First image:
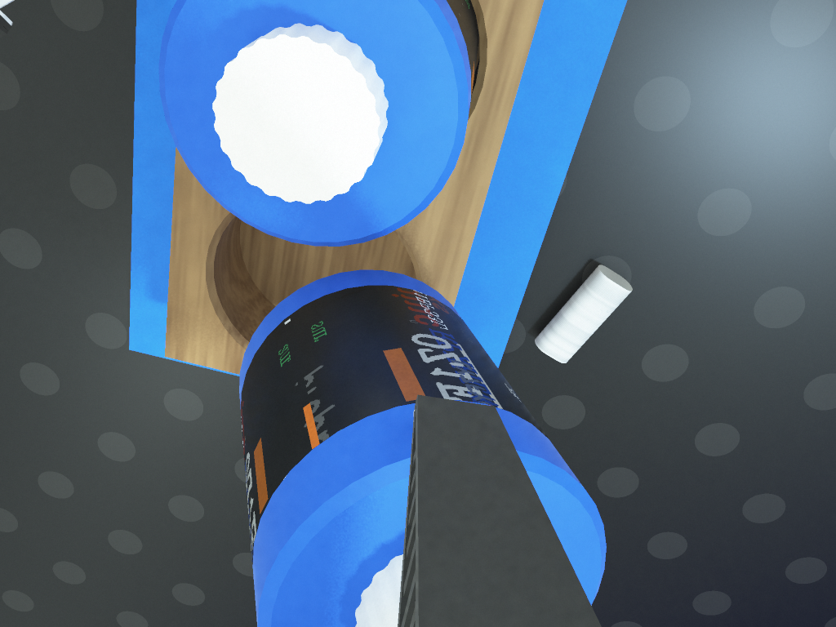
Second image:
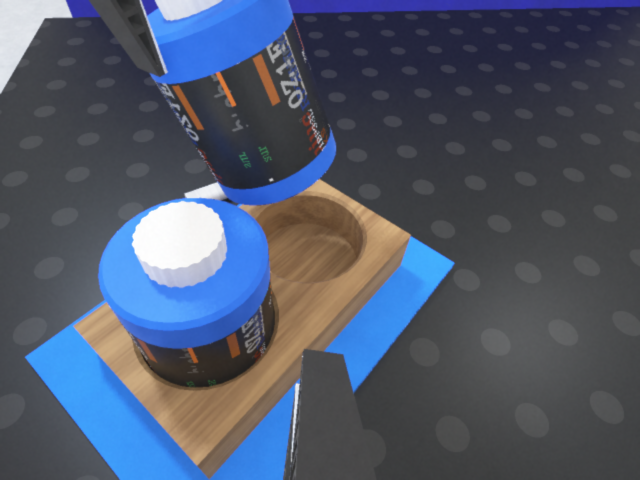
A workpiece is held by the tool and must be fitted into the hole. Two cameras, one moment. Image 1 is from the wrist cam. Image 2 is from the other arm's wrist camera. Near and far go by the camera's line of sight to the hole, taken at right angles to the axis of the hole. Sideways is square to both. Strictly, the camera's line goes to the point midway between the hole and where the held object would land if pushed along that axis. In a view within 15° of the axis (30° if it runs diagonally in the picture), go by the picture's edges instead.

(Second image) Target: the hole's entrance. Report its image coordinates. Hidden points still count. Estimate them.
(307, 232)

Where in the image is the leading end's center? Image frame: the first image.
(359, 376)

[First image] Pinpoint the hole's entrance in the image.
(313, 290)

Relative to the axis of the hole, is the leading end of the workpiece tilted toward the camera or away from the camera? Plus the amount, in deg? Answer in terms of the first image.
12° away

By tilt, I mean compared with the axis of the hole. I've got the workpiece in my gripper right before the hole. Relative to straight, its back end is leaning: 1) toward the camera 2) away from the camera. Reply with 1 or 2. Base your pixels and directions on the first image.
1

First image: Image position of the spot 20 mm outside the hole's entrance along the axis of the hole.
(298, 322)

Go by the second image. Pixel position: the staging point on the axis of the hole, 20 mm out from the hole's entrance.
(308, 209)

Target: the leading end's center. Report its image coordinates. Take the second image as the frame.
(278, 165)

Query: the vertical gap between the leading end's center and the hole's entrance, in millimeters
38.2

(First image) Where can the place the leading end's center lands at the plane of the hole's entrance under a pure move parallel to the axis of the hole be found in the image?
(379, 307)

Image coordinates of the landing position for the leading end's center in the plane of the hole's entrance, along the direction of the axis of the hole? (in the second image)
(280, 214)

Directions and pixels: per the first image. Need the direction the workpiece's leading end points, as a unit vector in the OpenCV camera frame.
[-0.25, -0.42, 0.87]

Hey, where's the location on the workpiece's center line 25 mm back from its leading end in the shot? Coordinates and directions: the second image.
(260, 126)

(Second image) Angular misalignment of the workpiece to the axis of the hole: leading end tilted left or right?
Right

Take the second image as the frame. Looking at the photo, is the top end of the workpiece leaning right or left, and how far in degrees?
Left, 20°
